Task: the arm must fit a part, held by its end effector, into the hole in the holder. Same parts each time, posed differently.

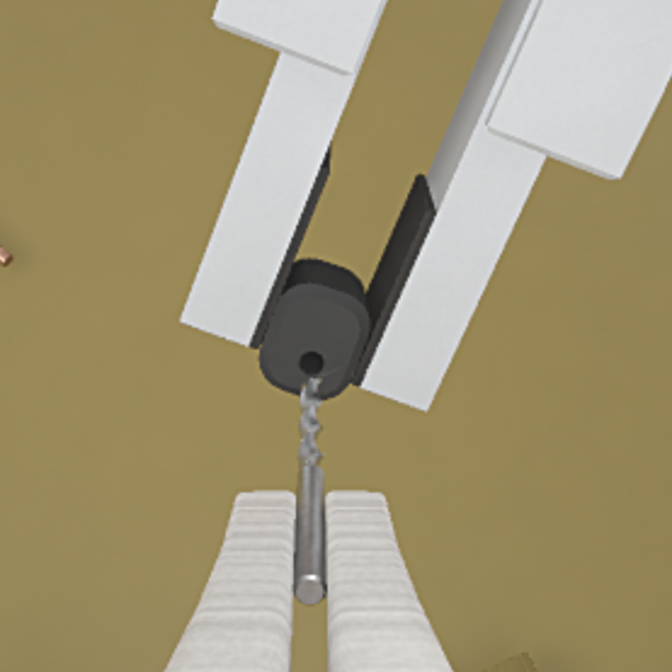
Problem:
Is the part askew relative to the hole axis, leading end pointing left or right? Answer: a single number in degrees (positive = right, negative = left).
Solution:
0
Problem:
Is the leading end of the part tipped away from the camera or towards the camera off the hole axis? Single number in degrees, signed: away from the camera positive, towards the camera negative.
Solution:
0
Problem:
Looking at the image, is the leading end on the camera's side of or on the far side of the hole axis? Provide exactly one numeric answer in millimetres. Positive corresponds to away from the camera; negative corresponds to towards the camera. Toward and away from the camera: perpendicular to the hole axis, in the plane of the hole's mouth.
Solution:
0
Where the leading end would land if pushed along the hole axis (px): [311, 364]
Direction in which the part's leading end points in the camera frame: [0.00, -0.21, 0.98]

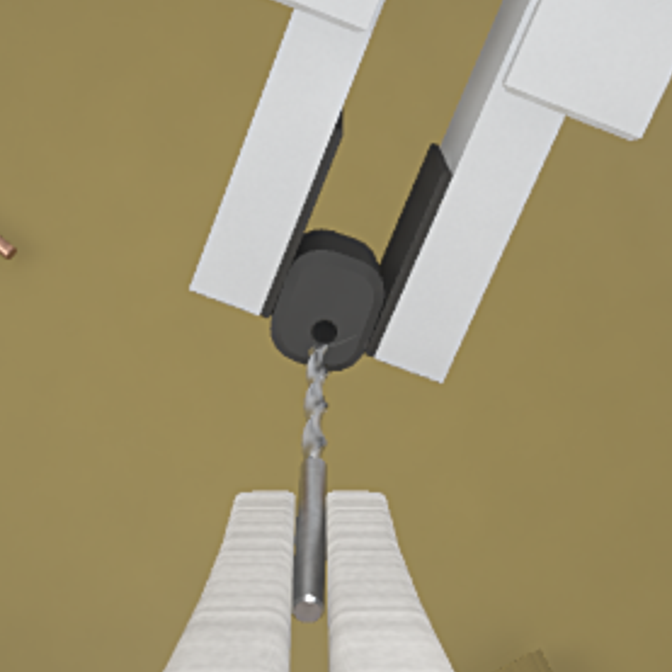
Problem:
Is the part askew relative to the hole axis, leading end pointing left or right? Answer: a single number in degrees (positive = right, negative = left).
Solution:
2
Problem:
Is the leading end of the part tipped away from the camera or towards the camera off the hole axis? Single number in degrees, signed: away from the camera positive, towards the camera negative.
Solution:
-10
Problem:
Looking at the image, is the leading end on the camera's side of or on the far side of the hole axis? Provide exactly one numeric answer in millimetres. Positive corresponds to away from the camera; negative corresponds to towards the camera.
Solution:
1
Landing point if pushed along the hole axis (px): [318, 337]
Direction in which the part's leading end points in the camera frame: [0.02, -0.36, 0.93]

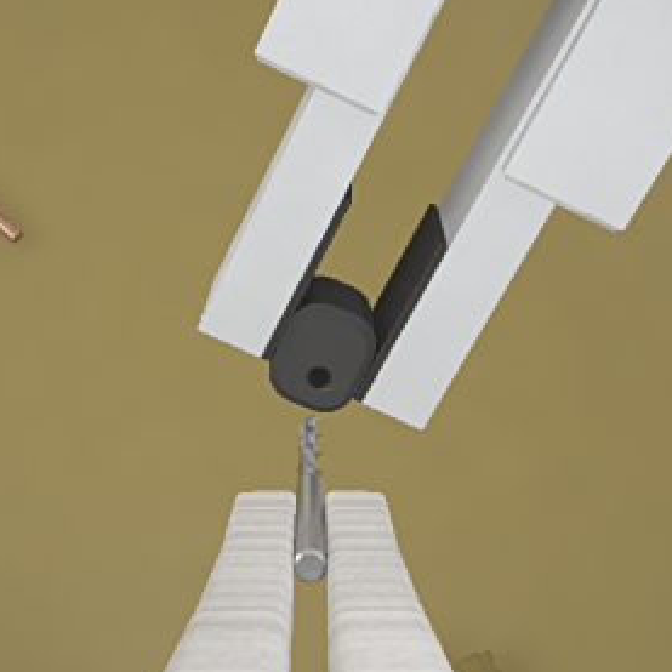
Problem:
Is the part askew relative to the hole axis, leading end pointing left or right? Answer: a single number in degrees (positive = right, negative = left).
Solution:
0
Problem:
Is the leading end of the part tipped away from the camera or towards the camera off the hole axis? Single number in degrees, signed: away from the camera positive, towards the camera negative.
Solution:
11
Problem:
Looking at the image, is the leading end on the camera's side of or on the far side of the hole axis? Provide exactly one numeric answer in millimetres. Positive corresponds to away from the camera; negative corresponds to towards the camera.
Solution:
0
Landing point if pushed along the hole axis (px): [311, 376]
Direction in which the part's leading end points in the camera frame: [0.00, -0.05, 1.00]
